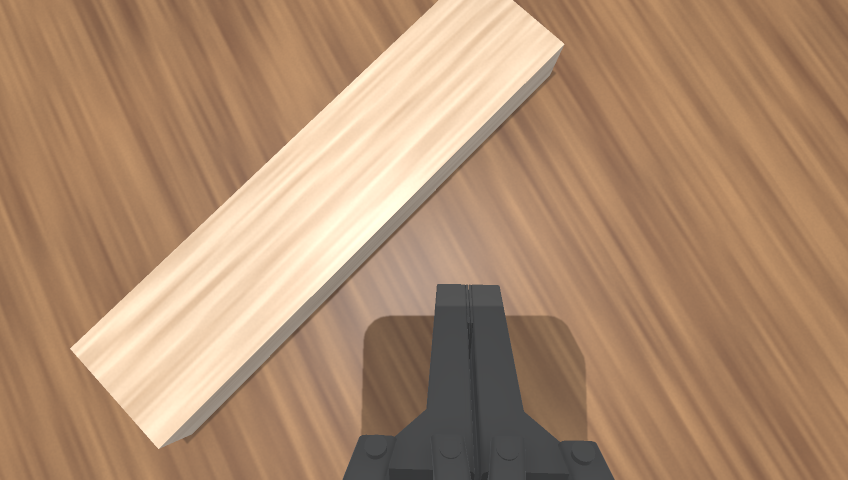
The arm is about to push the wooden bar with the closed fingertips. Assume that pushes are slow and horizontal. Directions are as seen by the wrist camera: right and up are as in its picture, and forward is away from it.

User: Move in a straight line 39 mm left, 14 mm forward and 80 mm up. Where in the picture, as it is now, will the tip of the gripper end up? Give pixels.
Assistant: (340, 57)

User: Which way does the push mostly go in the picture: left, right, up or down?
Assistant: up

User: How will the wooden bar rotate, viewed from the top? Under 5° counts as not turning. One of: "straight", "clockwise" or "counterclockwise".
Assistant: counterclockwise

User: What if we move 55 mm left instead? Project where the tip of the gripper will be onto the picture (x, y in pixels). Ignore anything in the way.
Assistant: (277, 312)

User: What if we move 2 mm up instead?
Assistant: (466, 304)

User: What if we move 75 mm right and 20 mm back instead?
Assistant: (768, 324)
